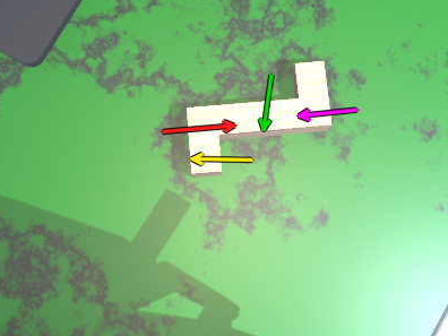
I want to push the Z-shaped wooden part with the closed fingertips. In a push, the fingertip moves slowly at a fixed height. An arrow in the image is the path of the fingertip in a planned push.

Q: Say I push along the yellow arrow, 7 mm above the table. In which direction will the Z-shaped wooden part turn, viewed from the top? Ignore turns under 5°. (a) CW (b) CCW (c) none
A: a
